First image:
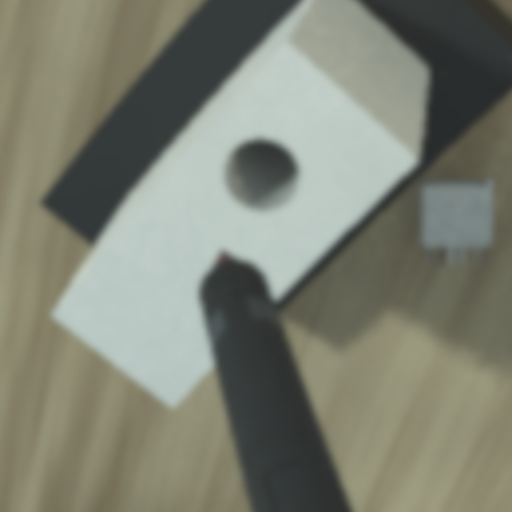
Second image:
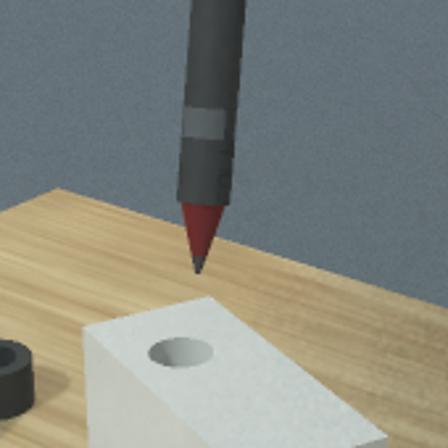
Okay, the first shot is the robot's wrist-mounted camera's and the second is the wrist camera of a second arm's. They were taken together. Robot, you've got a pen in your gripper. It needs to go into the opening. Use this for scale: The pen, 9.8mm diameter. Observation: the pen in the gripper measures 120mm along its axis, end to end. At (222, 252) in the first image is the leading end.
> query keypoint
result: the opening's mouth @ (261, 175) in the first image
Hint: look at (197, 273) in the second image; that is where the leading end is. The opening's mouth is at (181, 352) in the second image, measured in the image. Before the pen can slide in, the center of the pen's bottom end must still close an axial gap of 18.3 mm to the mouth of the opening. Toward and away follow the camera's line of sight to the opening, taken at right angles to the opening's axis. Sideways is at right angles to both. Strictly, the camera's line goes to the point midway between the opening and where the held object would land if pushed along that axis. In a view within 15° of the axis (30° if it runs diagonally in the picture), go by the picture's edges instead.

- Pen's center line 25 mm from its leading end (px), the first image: (245, 333)
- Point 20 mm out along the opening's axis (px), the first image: (238, 227)
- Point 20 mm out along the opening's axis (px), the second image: (178, 255)
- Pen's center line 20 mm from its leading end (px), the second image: (206, 163)
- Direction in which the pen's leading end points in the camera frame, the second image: [-0.08, 0.99, 0.15]
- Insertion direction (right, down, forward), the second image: [0.01, 0.90, 0.44]
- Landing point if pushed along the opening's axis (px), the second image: (199, 362)
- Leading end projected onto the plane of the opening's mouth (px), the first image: (244, 202)

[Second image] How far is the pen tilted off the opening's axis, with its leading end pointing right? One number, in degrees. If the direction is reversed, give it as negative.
-6

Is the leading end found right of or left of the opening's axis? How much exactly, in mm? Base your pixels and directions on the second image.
3.4 mm right

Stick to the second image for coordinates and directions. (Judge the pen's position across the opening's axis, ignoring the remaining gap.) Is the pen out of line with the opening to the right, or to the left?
right

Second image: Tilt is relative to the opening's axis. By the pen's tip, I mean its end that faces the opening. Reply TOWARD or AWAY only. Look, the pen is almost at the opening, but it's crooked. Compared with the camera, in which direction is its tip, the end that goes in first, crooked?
TOWARD

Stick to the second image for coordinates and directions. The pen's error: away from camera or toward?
Toward the camera.

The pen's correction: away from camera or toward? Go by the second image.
Away from the camera.
